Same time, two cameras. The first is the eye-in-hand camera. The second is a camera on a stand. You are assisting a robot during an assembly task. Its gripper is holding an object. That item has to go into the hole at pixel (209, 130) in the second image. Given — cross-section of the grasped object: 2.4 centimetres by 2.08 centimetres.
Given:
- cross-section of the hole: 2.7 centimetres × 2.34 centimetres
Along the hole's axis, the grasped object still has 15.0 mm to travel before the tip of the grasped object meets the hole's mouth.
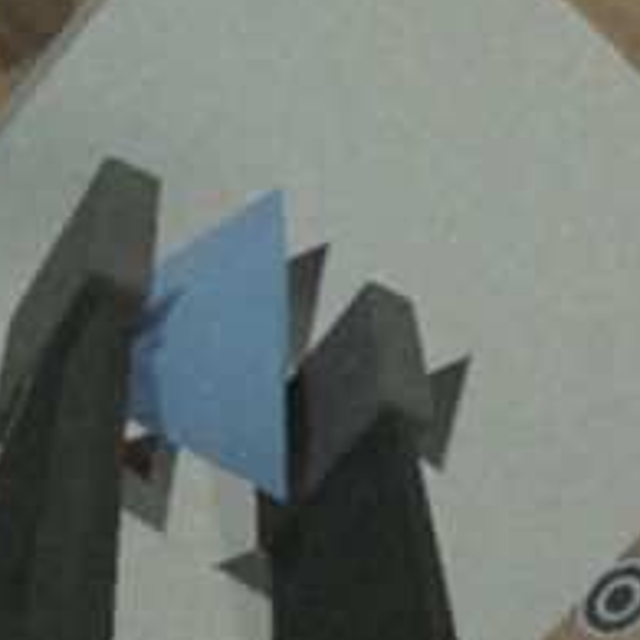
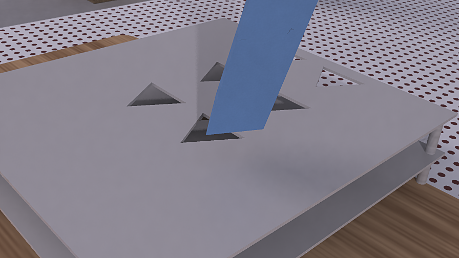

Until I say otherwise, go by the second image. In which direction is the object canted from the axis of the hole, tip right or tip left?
Left
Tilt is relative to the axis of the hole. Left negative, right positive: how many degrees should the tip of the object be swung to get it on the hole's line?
12°
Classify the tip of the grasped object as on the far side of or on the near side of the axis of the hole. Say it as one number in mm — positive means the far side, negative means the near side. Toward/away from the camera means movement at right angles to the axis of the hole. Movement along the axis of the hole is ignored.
-15.8
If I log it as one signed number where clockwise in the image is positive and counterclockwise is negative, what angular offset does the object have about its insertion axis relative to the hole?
-11°
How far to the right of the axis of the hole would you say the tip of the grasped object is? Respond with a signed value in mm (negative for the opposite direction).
7.3
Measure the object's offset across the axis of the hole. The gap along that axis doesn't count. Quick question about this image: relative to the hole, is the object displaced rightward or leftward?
It's displaced rightward.
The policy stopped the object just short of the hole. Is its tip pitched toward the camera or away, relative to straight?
Its tip is pitched away from the camera.
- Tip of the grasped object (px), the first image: (244,256)
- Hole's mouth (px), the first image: (277,305)
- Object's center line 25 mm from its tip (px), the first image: (238,277)
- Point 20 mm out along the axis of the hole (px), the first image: (303,345)
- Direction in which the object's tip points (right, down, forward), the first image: [0.06, -0.15, 0.99]
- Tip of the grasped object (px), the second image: (228,119)
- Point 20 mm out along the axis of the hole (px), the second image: (211,87)
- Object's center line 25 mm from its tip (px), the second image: (246,67)
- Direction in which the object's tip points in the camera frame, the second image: [-0.26, 0.70, 0.67]
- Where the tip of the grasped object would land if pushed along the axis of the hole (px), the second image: (226,152)
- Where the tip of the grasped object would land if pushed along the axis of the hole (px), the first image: (228,231)
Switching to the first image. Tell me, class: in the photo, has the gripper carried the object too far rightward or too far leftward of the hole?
It has carried it too far leftward.
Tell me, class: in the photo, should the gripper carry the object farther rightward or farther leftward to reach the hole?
It should carry it farther rightward.
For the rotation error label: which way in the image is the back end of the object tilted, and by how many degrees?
Left, 13°
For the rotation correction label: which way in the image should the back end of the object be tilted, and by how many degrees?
Right, 13°
